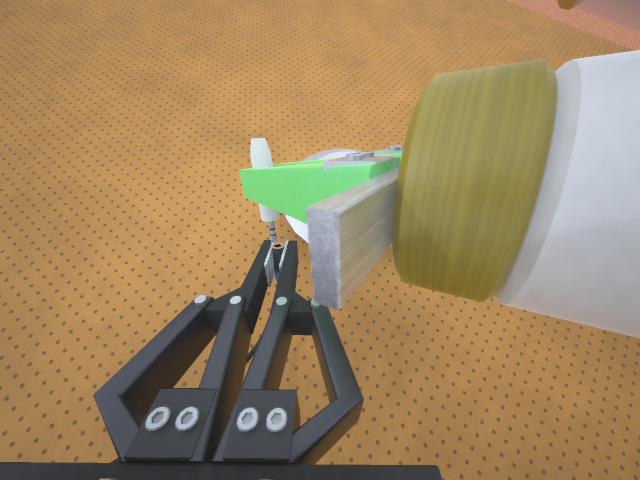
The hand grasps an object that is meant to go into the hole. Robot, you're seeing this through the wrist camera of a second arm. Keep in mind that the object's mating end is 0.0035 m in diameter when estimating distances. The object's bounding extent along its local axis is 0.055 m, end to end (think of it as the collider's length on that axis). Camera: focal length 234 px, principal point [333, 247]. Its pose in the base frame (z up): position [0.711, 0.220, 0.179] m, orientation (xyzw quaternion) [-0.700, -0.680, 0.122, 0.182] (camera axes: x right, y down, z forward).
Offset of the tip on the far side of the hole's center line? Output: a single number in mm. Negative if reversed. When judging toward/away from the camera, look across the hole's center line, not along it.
+1.5
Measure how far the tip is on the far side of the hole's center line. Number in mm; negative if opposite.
+1.5
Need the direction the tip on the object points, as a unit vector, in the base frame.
[0.64, 0.07, -0.76]
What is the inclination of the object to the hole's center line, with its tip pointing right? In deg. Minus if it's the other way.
+3
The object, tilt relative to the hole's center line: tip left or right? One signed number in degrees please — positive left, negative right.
-3
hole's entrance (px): [277, 245]
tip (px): [274, 241]
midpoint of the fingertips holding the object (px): [260, 179]
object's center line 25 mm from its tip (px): [267, 199]
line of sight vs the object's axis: 67°
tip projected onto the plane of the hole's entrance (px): [274, 244]
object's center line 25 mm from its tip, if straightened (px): [270, 199]
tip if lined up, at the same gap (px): [277, 242]
